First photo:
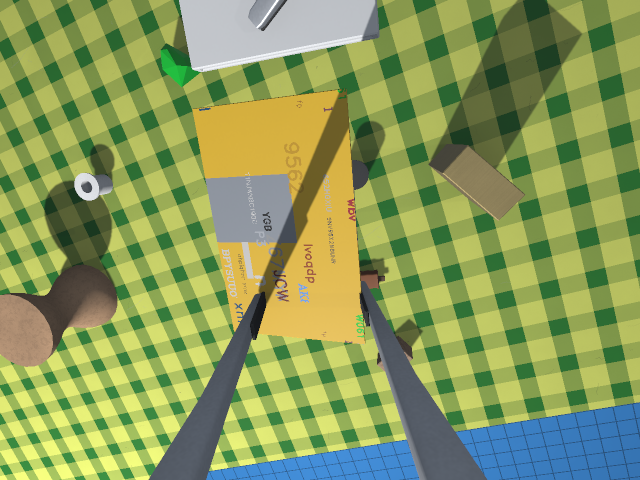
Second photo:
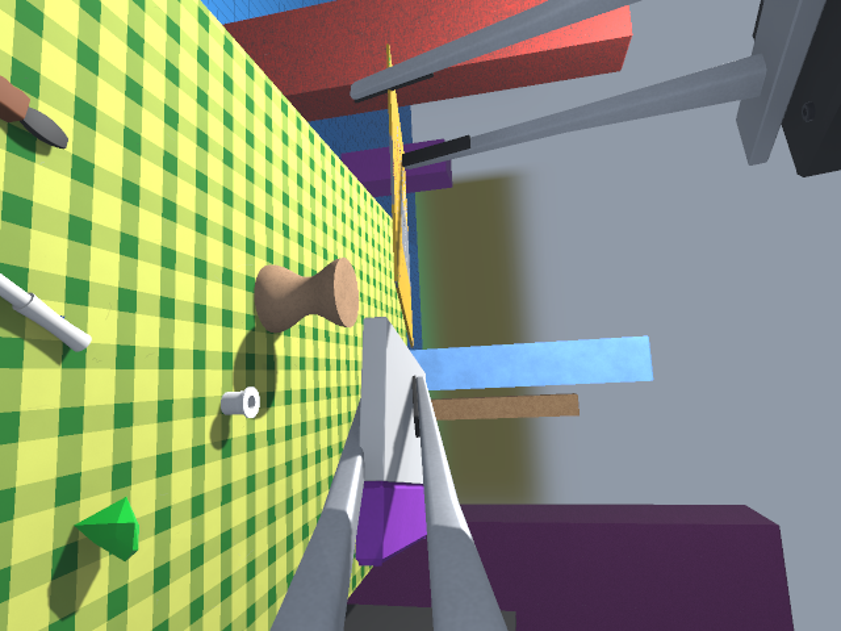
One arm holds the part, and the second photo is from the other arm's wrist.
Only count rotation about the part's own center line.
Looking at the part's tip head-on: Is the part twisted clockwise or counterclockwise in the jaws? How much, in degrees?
Clockwise, 20°
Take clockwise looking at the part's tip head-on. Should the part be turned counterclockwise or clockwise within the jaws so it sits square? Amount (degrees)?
Counterclockwise, 20°
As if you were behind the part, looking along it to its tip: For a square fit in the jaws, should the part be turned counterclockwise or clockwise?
Clockwise
